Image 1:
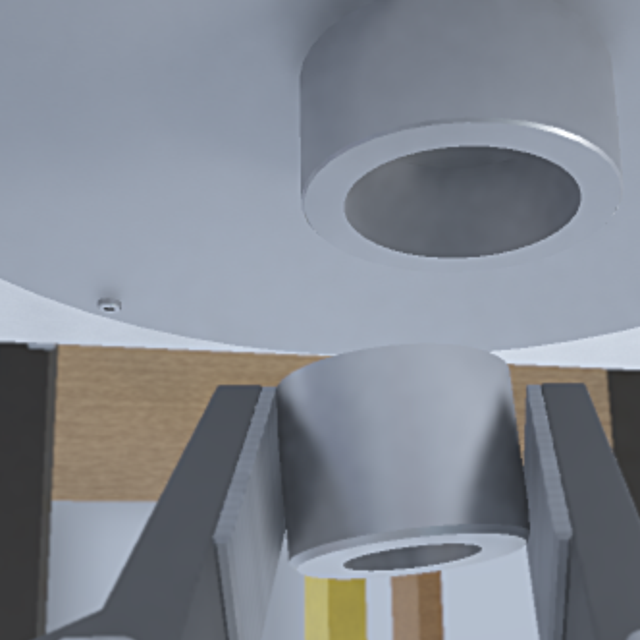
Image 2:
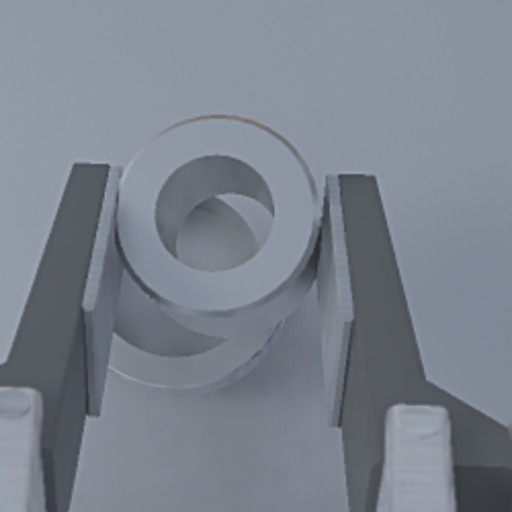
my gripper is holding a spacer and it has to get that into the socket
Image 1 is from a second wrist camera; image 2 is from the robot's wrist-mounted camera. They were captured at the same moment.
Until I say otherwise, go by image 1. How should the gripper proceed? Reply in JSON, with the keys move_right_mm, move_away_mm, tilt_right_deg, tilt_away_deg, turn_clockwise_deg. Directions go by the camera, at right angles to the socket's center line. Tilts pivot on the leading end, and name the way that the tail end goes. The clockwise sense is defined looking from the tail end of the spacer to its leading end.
{"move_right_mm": 10.4, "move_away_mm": 0.1, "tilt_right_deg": -4, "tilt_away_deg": 0, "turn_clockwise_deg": 0}
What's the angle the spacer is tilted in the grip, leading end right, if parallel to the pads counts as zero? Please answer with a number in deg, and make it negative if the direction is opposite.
-6
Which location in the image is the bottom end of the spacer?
[393, 386]
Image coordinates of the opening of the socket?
[462, 208]
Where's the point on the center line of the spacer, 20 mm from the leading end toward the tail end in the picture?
[410, 536]
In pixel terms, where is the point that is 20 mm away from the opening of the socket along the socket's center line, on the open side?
[469, 346]
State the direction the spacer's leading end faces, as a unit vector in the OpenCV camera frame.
[-0.13, -0.96, 0.23]
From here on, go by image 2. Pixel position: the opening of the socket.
[176, 271]
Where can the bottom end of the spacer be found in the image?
[228, 245]
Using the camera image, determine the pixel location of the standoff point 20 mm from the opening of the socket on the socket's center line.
[168, 249]
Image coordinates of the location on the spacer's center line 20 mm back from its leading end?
[216, 217]
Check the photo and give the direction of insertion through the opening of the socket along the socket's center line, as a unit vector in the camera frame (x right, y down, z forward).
[0.04, 0.23, 0.97]
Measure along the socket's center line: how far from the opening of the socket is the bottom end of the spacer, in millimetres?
25 mm
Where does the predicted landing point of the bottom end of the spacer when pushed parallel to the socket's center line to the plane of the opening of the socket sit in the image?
[231, 273]
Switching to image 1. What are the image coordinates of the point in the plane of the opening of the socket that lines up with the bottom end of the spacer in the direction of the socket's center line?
[387, 210]
